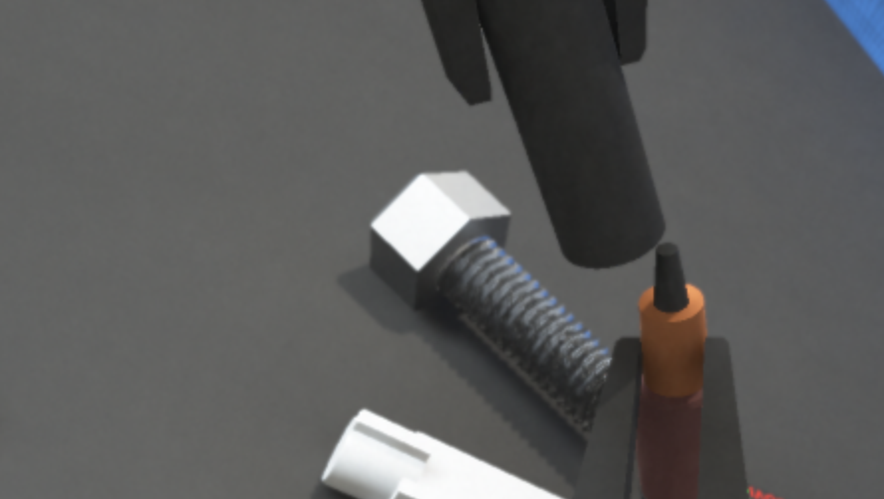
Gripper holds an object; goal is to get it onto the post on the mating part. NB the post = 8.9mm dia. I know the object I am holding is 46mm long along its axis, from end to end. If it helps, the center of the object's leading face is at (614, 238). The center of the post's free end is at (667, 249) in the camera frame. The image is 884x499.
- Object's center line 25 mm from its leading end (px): (549, 36)
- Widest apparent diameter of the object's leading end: 107 px
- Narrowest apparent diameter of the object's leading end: 56 px
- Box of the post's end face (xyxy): [655, 242, 678, 255]
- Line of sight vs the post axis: 55°
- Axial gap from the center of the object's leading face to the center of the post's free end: 2.4 mm
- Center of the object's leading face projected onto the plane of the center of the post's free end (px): (616, 255)

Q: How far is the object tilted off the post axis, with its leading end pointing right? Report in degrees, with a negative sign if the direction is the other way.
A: 10

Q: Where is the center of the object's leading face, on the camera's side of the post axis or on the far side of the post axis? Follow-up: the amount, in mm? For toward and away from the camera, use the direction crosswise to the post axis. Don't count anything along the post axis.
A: Camera's side, 0.4 mm
